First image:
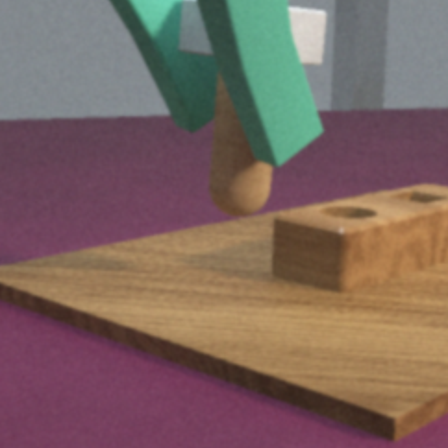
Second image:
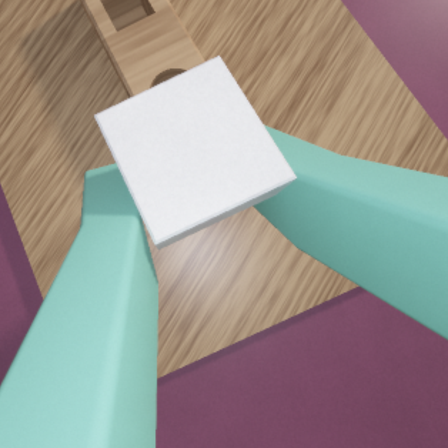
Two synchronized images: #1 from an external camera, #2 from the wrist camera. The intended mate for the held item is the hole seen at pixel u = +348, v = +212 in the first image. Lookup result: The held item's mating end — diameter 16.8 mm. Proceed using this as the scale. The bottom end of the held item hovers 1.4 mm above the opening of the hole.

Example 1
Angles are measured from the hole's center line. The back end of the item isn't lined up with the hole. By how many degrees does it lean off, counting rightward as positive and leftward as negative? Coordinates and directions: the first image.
+3°

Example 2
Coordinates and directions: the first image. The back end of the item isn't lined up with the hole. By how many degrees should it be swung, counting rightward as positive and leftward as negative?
-3°

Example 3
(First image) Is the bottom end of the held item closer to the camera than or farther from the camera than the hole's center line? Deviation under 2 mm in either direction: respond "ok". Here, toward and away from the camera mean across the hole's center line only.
Closer

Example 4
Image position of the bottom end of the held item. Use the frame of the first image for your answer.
(236, 215)

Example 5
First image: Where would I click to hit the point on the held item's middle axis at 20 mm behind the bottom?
(243, 144)

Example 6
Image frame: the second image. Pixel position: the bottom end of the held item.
(185, 199)

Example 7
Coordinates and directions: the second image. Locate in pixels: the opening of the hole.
(174, 92)

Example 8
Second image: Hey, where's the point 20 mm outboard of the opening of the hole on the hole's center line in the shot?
(173, 67)

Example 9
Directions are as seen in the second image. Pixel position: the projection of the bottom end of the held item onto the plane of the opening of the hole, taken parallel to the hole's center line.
(185, 200)

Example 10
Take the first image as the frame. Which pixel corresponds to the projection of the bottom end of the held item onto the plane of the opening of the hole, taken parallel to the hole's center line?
(236, 220)

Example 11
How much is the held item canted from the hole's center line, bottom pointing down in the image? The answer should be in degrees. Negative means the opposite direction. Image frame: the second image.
3

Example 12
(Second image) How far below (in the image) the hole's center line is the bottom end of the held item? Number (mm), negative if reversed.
35.9

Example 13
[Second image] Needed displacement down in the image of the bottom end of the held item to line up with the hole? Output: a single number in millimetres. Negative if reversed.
-35.9
